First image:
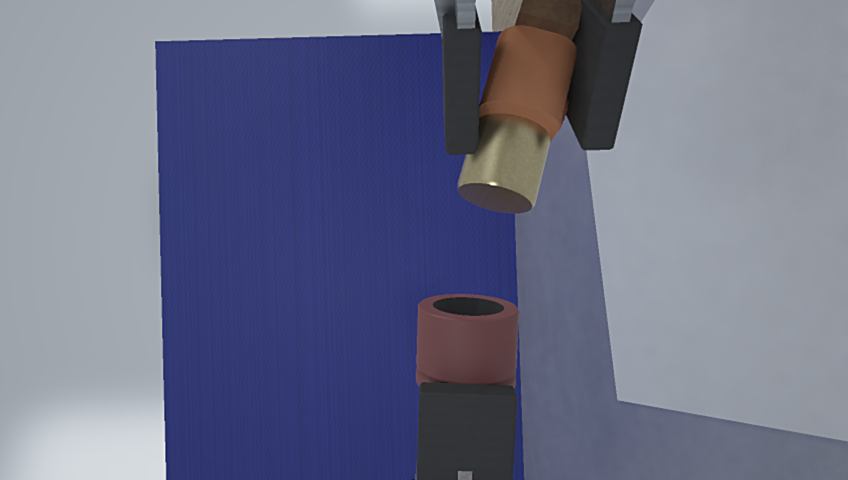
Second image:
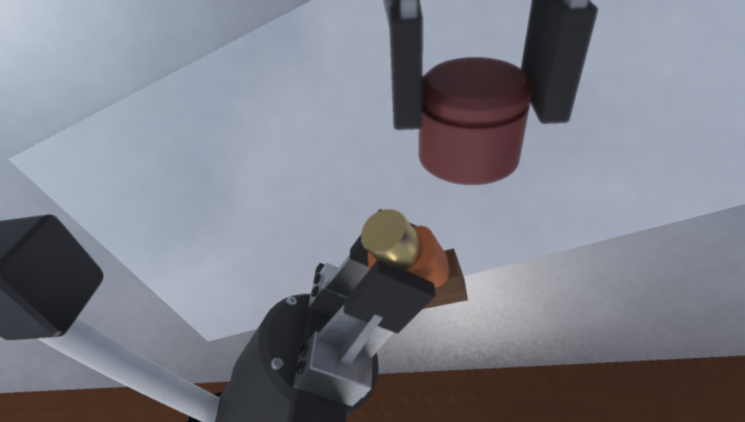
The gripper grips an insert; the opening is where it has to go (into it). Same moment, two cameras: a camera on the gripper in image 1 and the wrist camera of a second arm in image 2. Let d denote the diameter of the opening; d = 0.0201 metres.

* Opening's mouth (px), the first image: [468, 305]
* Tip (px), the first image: [494, 199]
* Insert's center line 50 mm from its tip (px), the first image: [543, 10]
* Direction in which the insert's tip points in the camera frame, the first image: [-0.27, 0.94, -0.22]
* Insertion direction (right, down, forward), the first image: [-0.03, 0.99, 0.13]
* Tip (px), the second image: [383, 229]
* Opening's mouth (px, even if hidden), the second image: [468, 155]
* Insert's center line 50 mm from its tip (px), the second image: [428, 285]
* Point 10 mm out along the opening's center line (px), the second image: [465, 183]
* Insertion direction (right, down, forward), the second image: [-0.07, -0.75, -0.66]
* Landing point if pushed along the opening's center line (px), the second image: [377, 153]
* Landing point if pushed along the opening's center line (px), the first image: [488, 336]
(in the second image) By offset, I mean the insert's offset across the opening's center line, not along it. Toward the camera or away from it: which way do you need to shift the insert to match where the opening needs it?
Toward
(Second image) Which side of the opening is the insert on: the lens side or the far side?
the far side
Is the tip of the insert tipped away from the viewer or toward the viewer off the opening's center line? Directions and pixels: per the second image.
Toward
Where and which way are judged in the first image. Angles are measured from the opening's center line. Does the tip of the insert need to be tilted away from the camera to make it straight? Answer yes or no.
yes
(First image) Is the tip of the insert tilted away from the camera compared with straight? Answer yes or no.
no
